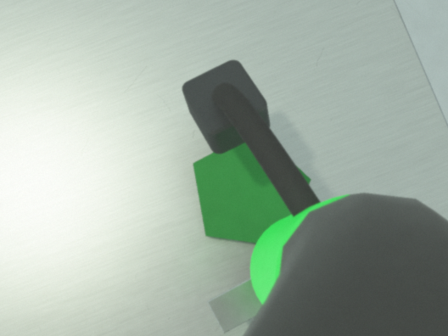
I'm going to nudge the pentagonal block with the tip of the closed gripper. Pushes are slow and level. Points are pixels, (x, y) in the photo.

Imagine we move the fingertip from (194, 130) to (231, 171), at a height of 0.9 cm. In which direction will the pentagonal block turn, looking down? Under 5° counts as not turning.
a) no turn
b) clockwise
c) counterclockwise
a
